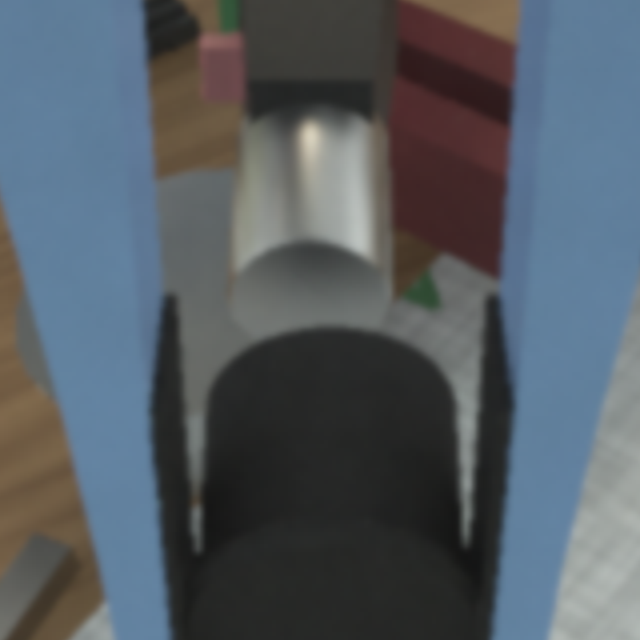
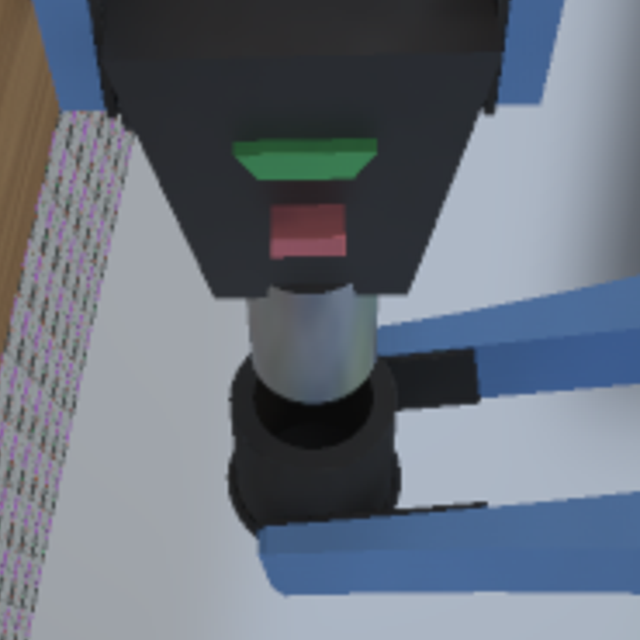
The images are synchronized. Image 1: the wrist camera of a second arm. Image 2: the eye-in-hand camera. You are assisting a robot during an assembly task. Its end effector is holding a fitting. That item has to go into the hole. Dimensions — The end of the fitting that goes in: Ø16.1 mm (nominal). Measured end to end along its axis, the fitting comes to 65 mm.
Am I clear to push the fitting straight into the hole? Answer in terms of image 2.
Not yet. Move the fitting 2.1 mm away from the camera. Then guide it straight in.
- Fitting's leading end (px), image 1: (309, 299)
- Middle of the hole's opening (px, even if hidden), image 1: (331, 412)
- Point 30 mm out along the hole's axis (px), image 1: (331, 199)
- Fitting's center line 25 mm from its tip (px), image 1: (312, 142)
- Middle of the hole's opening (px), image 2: (313, 396)
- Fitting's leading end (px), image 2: (313, 351)
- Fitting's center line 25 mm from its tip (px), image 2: (309, 233)
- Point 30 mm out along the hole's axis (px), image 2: (311, 269)
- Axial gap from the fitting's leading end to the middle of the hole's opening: 14.8 mm
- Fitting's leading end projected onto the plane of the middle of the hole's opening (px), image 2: (314, 410)
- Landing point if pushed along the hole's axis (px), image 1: (308, 411)
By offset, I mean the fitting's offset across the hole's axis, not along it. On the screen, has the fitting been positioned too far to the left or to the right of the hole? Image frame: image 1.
It has been positioned too far to the left.
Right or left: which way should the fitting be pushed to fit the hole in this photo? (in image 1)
It should be pushed to the right.
